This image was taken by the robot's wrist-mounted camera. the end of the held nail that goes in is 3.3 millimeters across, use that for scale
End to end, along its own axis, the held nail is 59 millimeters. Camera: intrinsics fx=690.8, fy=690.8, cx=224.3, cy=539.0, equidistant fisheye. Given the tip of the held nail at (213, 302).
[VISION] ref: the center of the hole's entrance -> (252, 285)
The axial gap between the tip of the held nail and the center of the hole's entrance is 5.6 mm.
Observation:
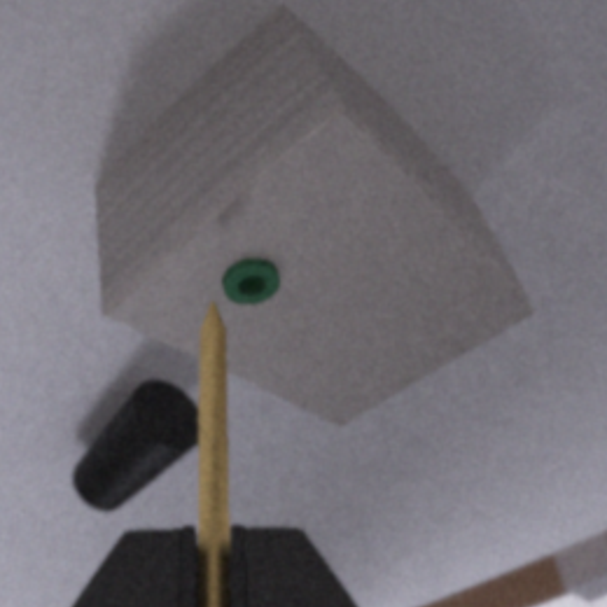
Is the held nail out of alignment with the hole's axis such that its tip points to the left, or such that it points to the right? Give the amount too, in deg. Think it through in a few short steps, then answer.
Tip at (213, 302)
30 mm back along its center line: (213, 512)
If it were straight, that would be at (253, 509)
The difference has a component of 39.5 px to the left
At about 9.4 px/mm, that's 39.5 / 9.4 = 4.2 mm
Its back end leans asin(4.2 / 30) = 8° that way, so its tip points to the right
=> 8 deg right

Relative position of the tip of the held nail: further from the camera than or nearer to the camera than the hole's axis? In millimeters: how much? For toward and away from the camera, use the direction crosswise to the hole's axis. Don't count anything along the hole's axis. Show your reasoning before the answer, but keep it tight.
Tip at (213, 302), hole at (252, 285)
Gap along the axis ≈ 5.6 mm
Pushed straight in, it lands at (207, 272)
Its miss has a component of 22.4 px nearer to the camera
Scale that way ≈ 5.03 px/mm
Offset = 22.4 / 5.03 = 4.5 mm
=> 4.5 mm nearer

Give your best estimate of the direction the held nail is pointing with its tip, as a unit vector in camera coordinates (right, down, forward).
[-0.01, -0.92, 0.40]
